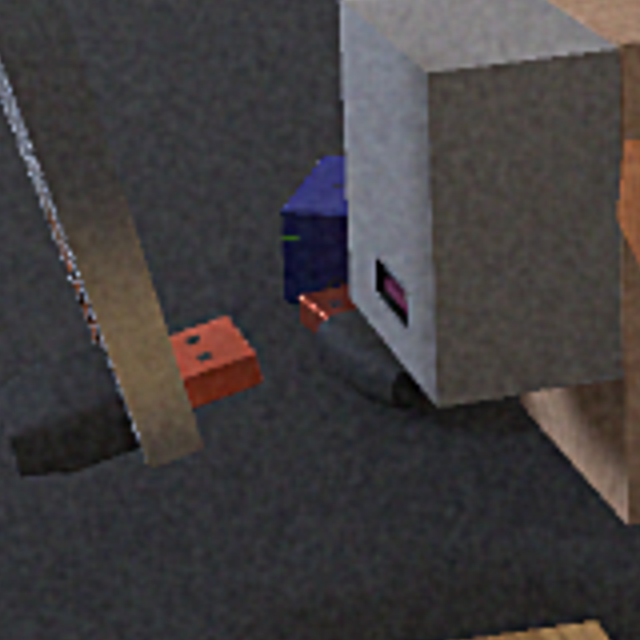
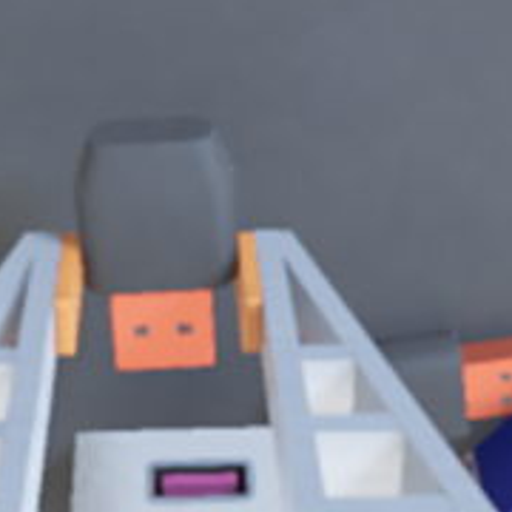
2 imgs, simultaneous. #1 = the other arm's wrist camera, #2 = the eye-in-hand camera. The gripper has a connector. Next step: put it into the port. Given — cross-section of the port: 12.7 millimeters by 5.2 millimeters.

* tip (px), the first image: (245, 348)
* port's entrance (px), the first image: (391, 291)
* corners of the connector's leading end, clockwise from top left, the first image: (227, 314), (255, 352), (263, 384), (235, 345)
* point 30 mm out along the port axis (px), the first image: (165, 325)
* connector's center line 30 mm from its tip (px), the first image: (19, 430)
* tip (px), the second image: (165, 356)
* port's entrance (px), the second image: (200, 480)
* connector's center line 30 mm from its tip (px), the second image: (151, 145)
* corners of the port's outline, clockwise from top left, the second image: (152, 466), (246, 463), (249, 496), (152, 498)
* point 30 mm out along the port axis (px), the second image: (199, 321)
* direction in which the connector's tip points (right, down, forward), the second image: [0.04, 0.91, 0.41]
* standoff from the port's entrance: 20.9 mm
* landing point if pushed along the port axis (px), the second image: (168, 464)
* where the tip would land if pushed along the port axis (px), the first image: (402, 325)
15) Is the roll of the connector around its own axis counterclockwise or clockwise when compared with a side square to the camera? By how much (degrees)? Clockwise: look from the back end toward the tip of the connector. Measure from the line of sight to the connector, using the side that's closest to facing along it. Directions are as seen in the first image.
clockwise, 28°
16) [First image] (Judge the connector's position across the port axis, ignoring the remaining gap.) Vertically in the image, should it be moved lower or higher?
Higher
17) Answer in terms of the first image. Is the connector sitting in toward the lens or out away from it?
in
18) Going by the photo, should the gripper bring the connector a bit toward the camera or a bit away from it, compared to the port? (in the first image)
A bit away from the camera, 2.6 mm.
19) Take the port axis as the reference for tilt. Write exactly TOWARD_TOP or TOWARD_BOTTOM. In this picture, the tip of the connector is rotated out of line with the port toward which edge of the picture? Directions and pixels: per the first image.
TOWARD_TOP
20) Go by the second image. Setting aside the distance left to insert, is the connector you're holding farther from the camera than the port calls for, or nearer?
Farther
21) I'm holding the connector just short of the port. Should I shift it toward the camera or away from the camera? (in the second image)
I should shift it toward the camera.
